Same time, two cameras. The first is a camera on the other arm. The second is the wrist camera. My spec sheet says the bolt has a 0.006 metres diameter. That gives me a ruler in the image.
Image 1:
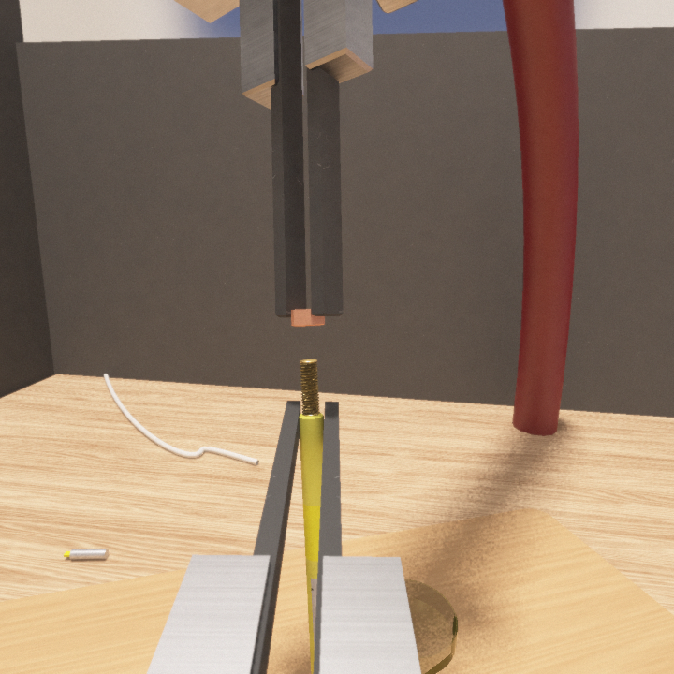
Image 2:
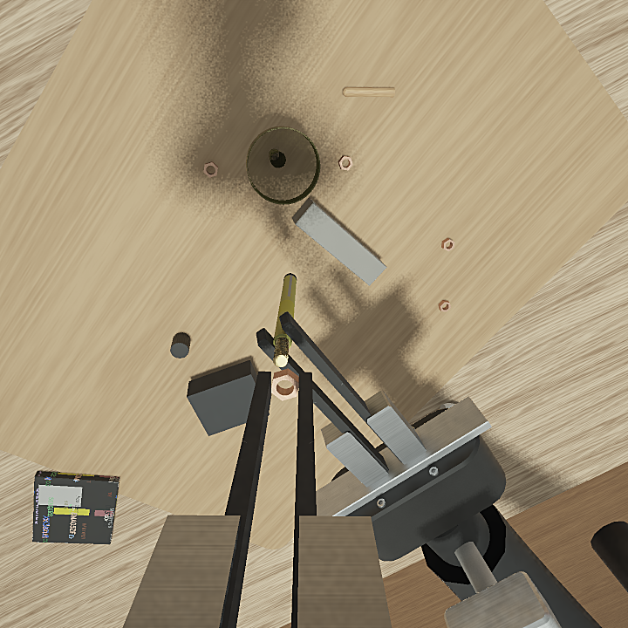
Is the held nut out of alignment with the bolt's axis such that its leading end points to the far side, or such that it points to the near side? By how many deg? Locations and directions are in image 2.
0°
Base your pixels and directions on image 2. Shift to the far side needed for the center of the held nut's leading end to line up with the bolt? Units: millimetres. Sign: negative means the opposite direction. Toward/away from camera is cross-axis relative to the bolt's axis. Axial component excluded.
-2.2
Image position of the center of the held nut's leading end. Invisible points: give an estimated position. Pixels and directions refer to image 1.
[308, 325]
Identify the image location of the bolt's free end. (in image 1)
[308, 360]
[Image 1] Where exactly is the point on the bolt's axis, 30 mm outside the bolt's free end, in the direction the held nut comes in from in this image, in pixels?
[304, 266]
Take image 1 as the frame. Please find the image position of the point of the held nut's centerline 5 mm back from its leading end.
[307, 309]
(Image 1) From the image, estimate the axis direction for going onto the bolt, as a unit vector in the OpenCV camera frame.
[0.04, 1.00, 0.06]
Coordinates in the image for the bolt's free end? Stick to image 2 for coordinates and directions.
[280, 361]
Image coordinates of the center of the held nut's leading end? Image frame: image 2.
[285, 380]
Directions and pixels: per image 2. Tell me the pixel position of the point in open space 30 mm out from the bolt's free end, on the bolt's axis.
[275, 401]
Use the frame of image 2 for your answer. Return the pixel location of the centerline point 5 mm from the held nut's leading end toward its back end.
[284, 387]
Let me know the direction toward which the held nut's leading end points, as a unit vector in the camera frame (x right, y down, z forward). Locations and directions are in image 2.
[-0.02, -0.35, 0.94]
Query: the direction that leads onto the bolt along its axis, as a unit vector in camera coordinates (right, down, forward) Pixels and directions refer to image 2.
[-0.02, -0.35, 0.94]
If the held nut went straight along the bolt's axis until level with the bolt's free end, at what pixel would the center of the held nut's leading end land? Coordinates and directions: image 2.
[286, 366]
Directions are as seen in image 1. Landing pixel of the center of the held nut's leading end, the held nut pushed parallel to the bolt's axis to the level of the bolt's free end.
[309, 361]
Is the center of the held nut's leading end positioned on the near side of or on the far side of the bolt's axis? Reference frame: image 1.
near side
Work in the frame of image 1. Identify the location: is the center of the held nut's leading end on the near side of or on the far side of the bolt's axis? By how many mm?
near side, 3.5 mm
